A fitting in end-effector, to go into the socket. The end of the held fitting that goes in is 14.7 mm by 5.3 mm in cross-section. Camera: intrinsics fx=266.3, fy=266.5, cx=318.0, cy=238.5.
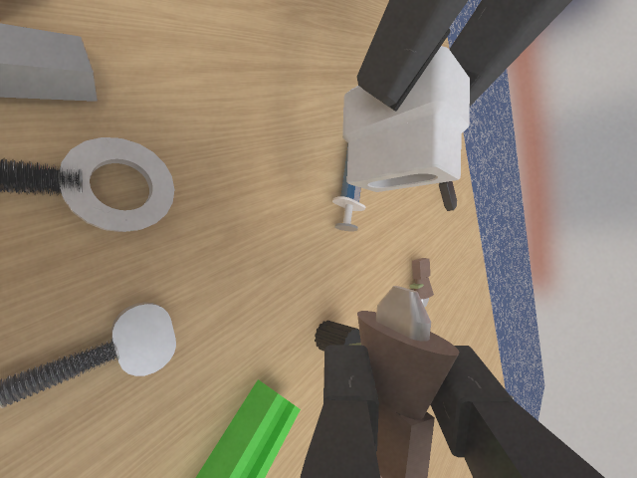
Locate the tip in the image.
(404, 288)
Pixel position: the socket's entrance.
(400, 181)
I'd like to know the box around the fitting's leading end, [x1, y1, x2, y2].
[393, 285, 417, 292]
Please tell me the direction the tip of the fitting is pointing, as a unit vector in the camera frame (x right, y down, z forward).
[0.11, -0.99, -0.01]
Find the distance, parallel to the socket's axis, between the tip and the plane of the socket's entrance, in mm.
25.6 mm
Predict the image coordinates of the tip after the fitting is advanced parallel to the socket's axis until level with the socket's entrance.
(407, 181)
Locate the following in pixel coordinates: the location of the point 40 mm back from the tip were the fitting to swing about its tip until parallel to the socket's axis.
(400, 463)
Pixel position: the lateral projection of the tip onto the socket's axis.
(397, 288)
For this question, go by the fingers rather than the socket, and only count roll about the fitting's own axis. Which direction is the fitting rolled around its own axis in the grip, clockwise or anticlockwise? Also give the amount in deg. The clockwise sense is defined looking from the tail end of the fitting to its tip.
clockwise, 31°
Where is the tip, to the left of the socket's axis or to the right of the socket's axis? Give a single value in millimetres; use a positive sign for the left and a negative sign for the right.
-1.7
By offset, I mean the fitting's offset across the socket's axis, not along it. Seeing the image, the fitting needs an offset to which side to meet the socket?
The left
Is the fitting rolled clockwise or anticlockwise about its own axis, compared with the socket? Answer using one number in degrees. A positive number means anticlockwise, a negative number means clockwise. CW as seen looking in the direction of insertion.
15
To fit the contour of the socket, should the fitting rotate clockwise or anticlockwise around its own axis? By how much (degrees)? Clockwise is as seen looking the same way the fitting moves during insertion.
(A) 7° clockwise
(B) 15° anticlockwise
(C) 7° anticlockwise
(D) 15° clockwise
D
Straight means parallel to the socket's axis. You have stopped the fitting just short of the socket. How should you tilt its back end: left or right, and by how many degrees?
Right, 5°
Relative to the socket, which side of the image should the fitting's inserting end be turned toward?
Left
